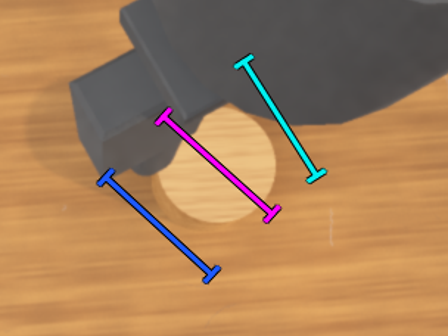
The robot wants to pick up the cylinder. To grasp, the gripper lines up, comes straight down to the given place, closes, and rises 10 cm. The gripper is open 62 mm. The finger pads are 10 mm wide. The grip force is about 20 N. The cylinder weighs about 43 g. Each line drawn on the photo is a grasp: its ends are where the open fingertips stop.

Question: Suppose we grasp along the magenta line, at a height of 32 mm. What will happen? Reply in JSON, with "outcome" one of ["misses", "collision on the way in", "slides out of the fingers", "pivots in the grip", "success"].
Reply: {"outcome": "success"}
